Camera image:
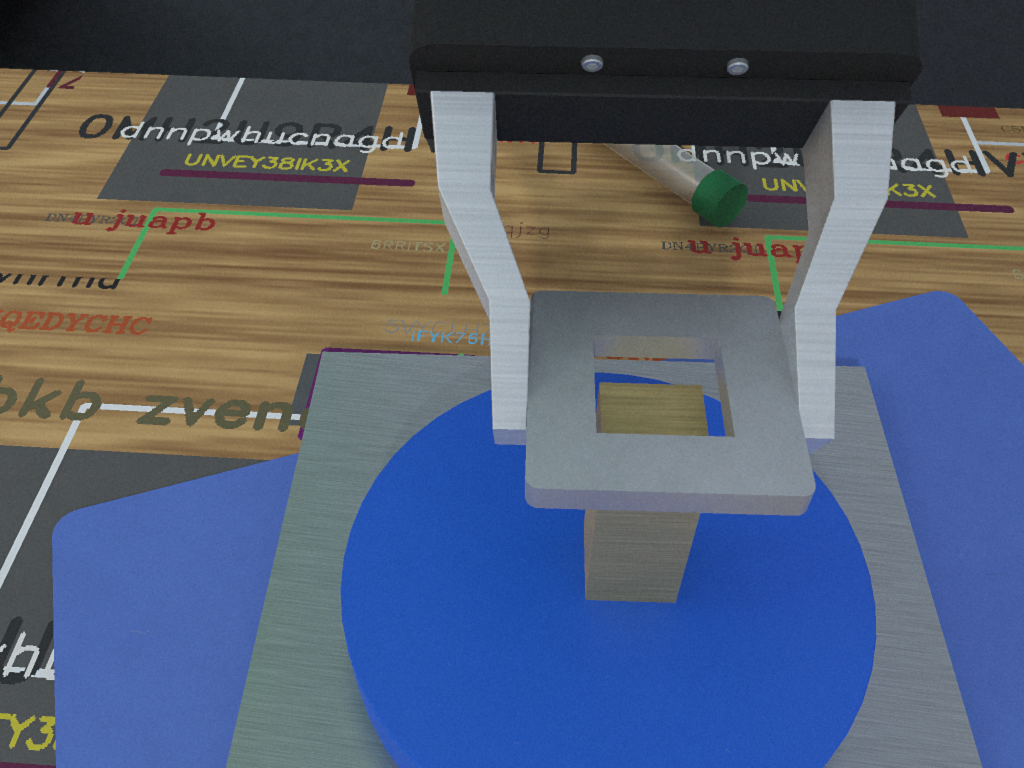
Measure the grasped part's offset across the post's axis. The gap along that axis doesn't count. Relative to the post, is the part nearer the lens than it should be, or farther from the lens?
Farther
